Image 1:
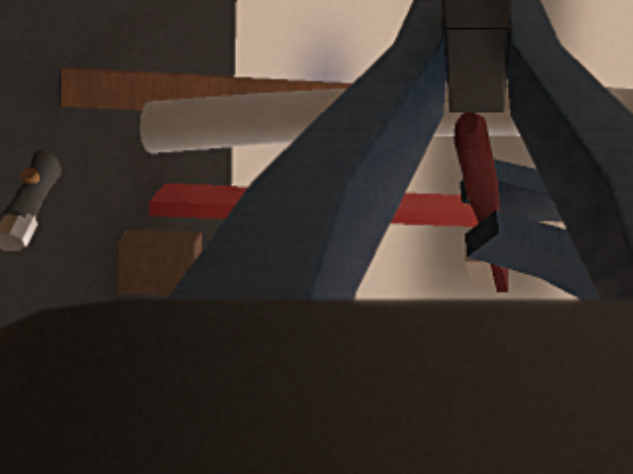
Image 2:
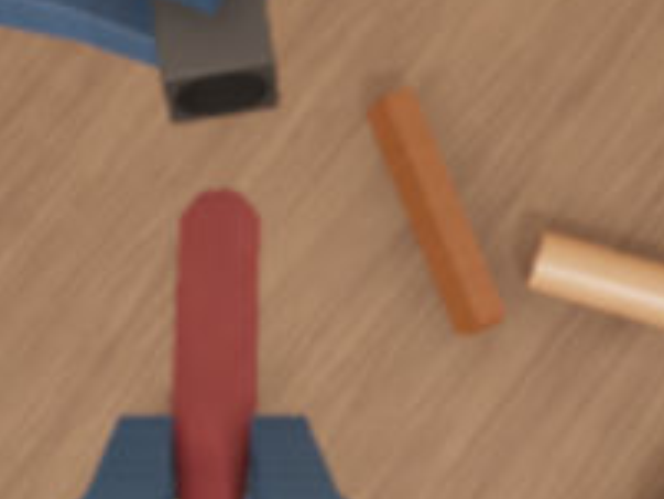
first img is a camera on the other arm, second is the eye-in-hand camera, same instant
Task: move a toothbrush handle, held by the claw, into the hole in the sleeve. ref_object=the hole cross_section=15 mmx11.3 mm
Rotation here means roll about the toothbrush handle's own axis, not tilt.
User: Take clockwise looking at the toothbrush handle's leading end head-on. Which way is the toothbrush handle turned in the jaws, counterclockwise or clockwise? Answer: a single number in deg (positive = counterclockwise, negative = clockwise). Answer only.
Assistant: -9

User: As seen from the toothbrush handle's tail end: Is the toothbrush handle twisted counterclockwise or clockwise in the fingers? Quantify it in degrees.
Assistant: Counterclockwise, 9°

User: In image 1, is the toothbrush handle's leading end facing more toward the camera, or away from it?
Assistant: Toward

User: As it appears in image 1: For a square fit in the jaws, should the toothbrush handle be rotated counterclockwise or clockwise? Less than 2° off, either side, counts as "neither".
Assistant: Counterclockwise
